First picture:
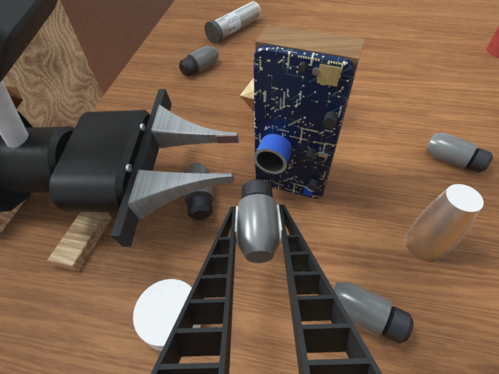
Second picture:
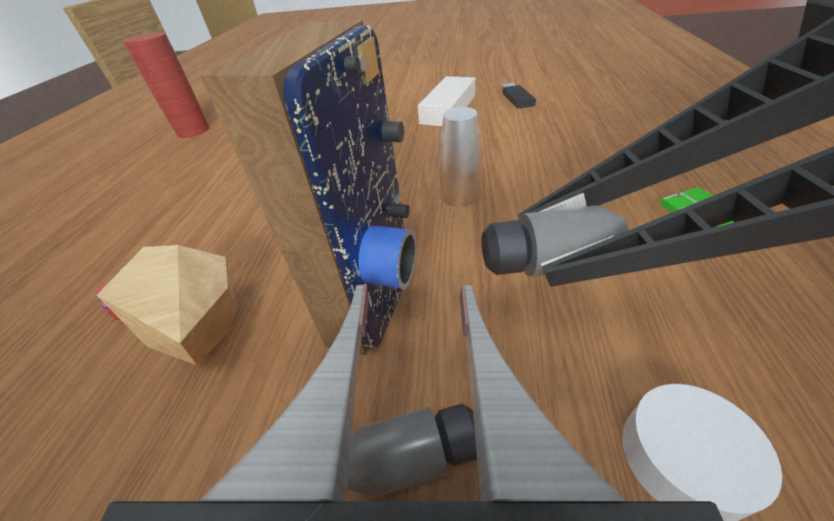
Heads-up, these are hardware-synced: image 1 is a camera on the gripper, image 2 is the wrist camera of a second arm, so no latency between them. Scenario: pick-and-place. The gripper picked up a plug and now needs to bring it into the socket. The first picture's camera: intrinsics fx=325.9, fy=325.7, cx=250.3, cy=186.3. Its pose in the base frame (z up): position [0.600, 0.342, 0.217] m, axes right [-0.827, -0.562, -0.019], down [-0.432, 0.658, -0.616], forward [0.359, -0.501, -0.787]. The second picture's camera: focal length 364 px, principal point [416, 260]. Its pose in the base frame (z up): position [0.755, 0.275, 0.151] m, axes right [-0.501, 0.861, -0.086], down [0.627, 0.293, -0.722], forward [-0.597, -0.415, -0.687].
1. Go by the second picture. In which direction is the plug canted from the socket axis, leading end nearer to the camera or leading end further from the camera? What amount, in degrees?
Nearer, 16.0 deg
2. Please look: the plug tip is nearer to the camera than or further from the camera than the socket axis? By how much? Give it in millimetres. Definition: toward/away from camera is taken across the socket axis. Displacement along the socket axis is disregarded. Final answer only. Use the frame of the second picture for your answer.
Nearer, 6 mm
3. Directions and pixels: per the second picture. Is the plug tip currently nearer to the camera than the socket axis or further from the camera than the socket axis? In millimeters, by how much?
Nearer, 6 mm
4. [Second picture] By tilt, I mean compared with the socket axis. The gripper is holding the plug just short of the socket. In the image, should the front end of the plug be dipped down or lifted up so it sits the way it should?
up
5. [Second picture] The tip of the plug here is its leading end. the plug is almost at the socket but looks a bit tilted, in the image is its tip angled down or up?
its tip is angled down.
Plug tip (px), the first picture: [256, 185]
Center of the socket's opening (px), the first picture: [269, 161]
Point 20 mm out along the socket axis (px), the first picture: [260, 183]
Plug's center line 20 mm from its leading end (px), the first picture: [257, 214]
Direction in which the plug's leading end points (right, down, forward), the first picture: [-0.02, -0.79, 0.61]
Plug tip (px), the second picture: [485, 250]
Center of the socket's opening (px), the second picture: [407, 259]
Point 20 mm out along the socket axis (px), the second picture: [460, 266]
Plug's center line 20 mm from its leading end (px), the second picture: [543, 243]
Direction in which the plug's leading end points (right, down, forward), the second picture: [-0.99, 0.12, -0.01]
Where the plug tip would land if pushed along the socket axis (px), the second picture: [405, 240]
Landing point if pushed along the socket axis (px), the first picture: [271, 152]
